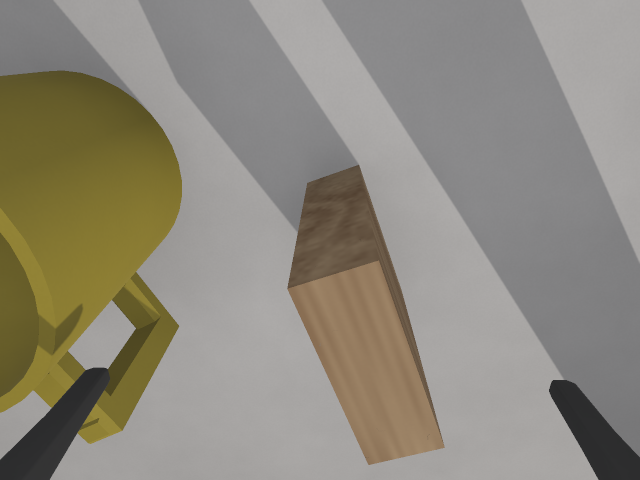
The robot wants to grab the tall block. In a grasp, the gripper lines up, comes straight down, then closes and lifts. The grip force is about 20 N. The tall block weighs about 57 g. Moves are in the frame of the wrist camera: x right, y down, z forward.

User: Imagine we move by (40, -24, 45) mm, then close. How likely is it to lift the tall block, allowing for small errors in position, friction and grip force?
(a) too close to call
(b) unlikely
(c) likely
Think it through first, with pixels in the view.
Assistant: Open fingertips: (295, 259) and (599, 265)
Their height above the table: 31 mm
Way in: clear.
The fingers overlap it by 47 mm from their tips.
Width at the pads: 43 mm
Once gripped, the pads press on it head-on.
Weight: about 57 g
Center of mass: (362, 290), 7 mm horizontally from the middle of where it's gripped
The pads can hold that.
Answer: c

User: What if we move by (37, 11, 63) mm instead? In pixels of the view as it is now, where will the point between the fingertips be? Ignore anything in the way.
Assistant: (425, 356)

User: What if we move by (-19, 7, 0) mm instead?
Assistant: (242, 411)

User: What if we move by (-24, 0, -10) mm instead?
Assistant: (209, 396)
